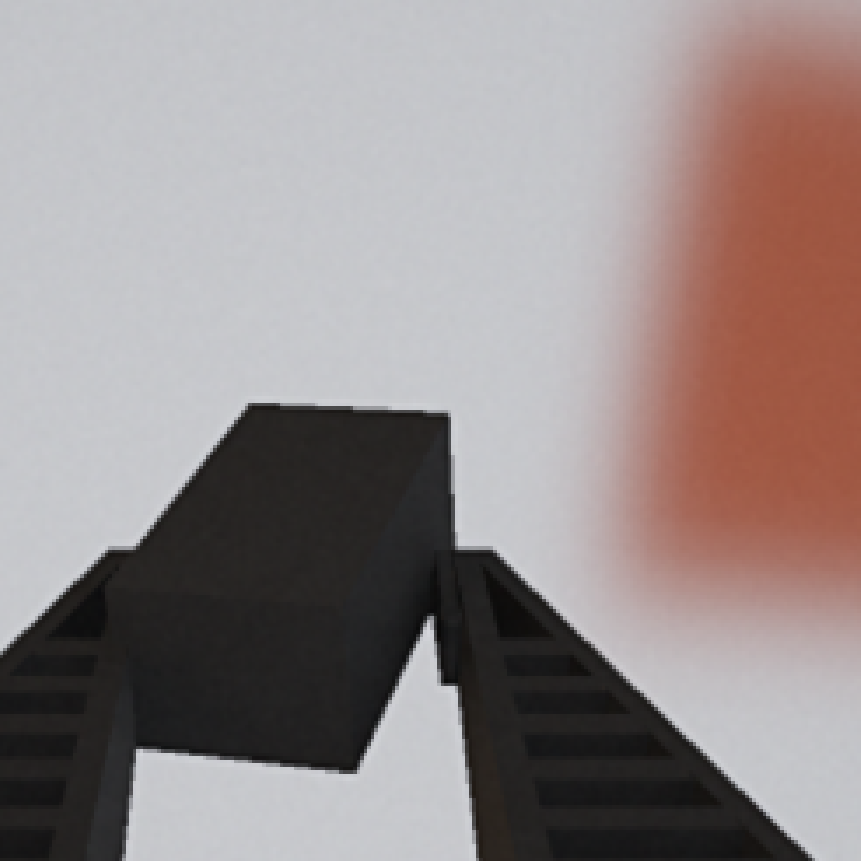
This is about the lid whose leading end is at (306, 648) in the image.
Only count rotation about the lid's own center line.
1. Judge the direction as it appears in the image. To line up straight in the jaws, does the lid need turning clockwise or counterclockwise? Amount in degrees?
counterclockwise, 18 deg
